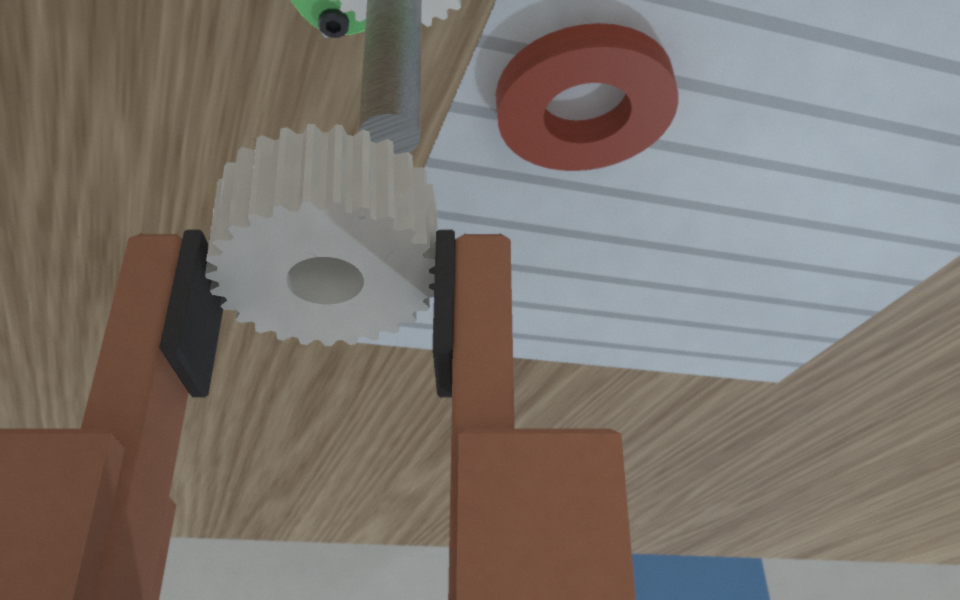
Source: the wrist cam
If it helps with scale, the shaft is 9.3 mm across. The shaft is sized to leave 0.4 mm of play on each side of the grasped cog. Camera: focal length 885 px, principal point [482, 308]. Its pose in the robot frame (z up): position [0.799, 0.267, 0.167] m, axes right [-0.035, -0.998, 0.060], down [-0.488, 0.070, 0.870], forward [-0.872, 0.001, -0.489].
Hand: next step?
Tilt the grasped cog's tail end 4 degrees away from the camera, pivoting on its leading end. Move the grasped cog 8 mm right and 1 mm away from the camera. Then guide it straight on.
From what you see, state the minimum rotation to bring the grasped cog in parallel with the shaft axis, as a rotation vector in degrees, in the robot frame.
[-3, -3, 0]
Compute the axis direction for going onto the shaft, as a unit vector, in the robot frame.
[-0.07, -0.03, -1.00]
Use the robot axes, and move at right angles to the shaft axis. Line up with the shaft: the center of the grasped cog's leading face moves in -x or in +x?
-x
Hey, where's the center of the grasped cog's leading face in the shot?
[328, 206]
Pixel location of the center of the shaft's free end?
[389, 136]
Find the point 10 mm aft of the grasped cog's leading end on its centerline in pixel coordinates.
[326, 261]
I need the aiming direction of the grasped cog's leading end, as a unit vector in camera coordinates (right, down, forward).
[-0.07, -0.80, 0.59]
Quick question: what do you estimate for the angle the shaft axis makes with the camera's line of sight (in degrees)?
46 degrees
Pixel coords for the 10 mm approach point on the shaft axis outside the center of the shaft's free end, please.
[387, 186]
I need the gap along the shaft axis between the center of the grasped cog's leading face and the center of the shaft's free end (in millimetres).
15 mm
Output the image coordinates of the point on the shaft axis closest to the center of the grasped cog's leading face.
[386, 213]
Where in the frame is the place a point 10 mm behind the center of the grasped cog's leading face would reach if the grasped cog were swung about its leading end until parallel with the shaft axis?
[323, 263]
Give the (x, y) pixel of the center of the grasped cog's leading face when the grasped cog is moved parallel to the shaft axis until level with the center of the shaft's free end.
[334, 128]
